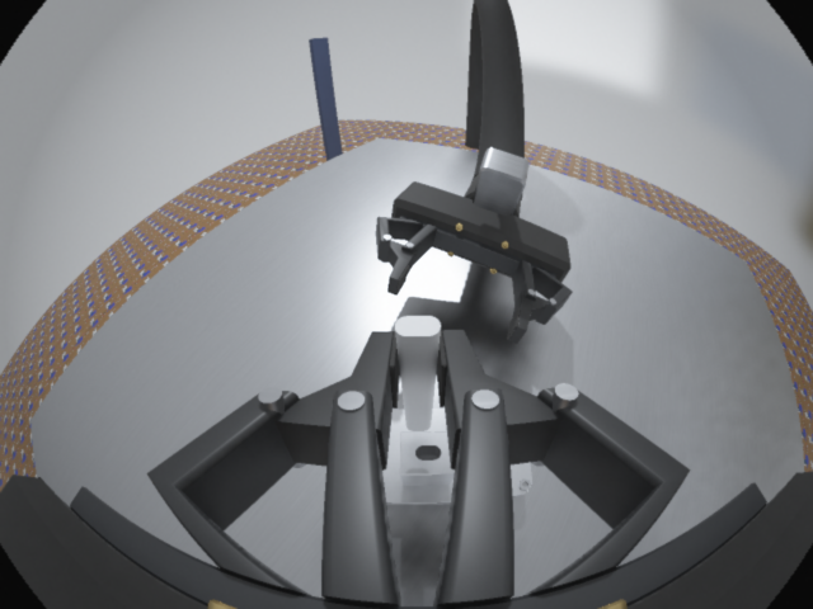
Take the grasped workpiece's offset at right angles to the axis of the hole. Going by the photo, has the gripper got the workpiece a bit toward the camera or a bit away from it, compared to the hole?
A bit away from the camera, 7.6 mm.

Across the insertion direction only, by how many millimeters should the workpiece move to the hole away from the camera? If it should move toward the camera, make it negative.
-7.6 mm

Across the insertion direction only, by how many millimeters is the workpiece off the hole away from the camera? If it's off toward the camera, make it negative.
+7.6 mm

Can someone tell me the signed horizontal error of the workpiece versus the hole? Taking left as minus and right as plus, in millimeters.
-4.6 mm

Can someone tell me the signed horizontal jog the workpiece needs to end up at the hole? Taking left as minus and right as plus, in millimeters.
+4.6 mm

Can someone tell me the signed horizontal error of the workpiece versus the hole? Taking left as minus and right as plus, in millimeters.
-4.6 mm
